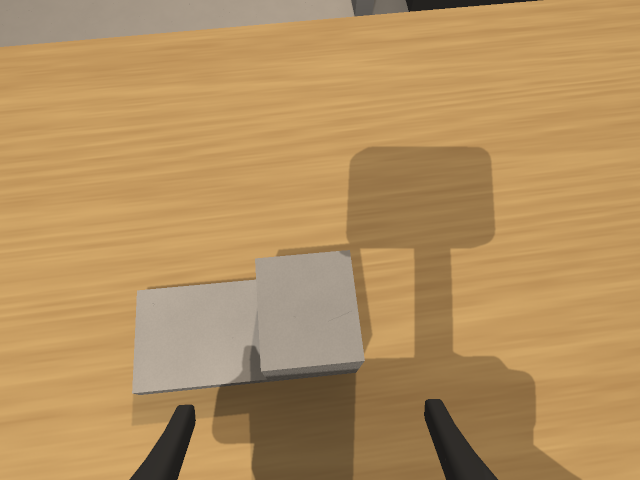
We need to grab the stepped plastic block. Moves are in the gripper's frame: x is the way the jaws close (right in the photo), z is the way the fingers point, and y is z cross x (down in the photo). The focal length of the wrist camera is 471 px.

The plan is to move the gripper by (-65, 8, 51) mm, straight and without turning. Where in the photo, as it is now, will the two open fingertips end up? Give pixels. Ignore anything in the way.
(64, 350) and (235, 347)

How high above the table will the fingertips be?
23 mm

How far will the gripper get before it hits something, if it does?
About 55 mm
